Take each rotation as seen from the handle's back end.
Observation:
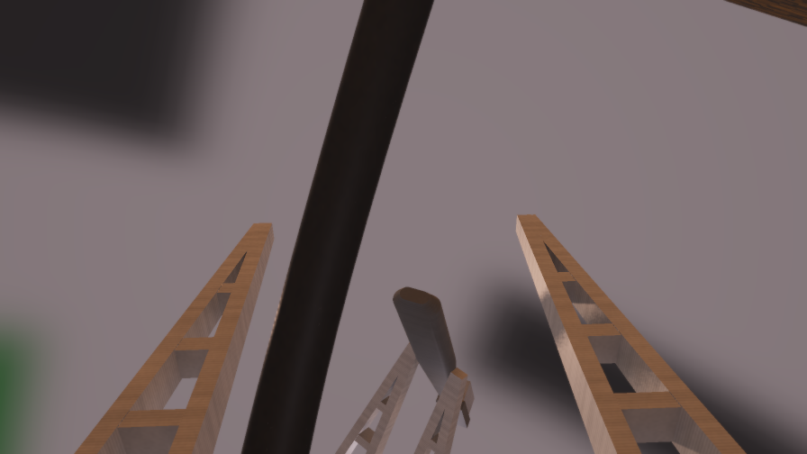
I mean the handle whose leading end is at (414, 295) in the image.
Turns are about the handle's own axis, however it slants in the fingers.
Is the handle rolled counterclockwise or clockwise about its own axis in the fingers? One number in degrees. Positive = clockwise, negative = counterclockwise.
16
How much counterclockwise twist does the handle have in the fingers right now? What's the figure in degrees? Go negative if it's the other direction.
-16
